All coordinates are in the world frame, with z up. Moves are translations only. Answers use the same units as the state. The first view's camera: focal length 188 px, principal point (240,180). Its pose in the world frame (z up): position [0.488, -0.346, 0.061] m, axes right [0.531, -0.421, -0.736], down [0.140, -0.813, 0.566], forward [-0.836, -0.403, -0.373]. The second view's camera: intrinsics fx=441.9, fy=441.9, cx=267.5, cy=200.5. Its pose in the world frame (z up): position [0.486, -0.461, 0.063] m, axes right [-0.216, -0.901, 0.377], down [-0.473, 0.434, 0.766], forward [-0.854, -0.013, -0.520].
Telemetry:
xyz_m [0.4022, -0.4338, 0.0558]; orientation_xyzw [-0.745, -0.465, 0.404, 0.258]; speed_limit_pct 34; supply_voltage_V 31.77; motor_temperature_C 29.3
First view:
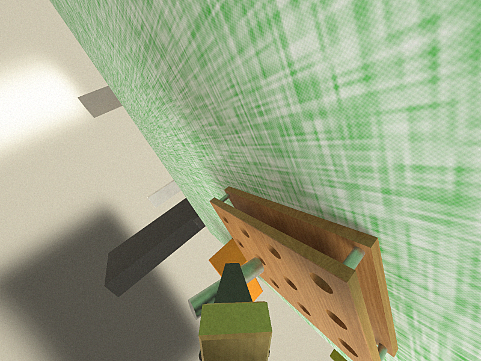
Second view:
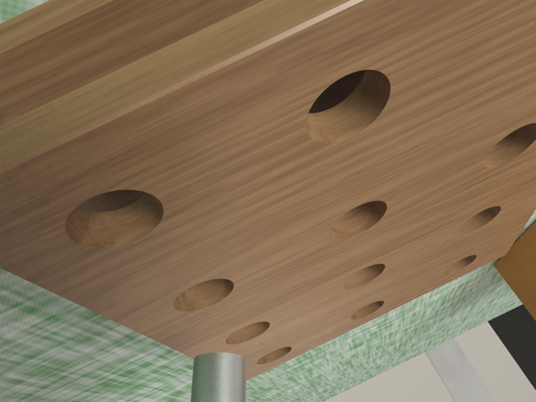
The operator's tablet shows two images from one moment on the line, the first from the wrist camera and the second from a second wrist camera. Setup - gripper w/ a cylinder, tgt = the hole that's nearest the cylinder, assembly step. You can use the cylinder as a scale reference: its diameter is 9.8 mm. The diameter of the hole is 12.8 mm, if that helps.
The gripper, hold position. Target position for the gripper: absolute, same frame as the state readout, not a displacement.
[0.4022, -0.4338, 0.0558]

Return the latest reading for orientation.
[-0.745, -0.465, 0.404, 0.258]
